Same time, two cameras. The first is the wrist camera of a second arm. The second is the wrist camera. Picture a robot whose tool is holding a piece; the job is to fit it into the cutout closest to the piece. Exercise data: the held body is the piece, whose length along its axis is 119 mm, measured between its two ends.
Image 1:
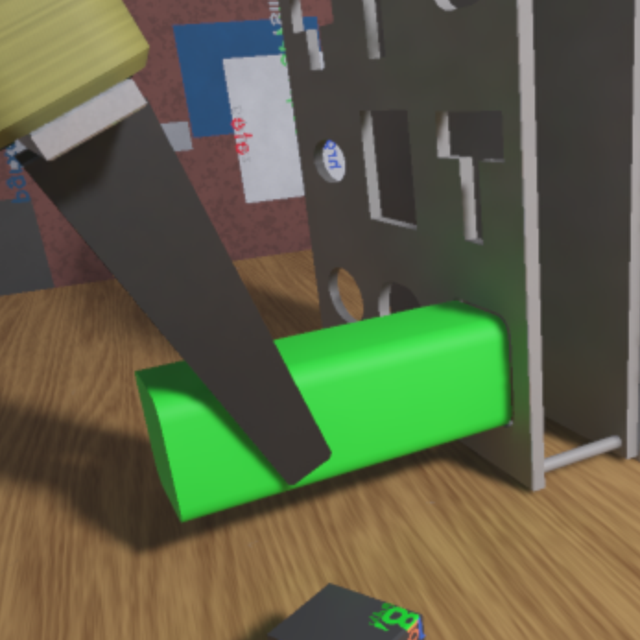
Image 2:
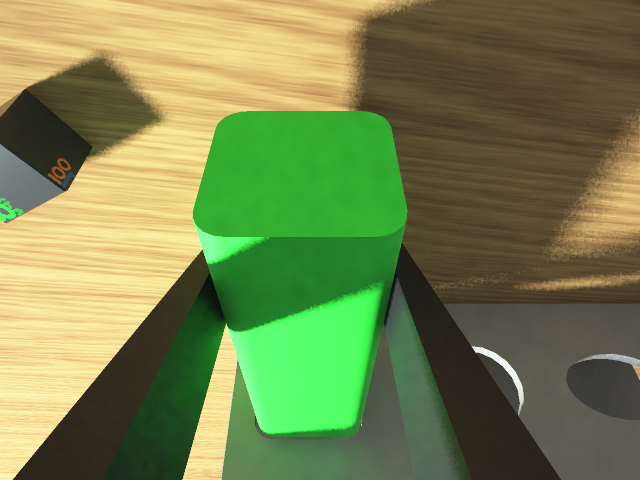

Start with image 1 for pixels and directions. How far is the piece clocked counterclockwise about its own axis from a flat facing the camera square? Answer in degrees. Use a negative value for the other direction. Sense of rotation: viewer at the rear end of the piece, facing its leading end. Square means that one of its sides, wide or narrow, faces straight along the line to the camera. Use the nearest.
-22

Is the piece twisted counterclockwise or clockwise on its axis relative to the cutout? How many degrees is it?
0°

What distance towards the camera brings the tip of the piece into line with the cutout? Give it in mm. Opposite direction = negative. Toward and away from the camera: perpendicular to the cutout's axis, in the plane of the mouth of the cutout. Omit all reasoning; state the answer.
0
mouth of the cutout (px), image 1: [480, 361]
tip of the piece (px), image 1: [479, 361]
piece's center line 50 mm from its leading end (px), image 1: [357, 393]
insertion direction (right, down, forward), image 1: [0.88, -0.25, 0.40]
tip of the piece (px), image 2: [310, 384]
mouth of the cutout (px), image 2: [309, 385]
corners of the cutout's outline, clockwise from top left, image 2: [262, 338], [357, 338], [363, 439], [252, 439]
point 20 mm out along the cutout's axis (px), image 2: [308, 364]
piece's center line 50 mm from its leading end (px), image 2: [308, 325]
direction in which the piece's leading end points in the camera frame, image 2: [0.00, 0.67, 0.75]
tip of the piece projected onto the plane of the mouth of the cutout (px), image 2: [310, 384]
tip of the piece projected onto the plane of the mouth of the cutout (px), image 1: [479, 361]
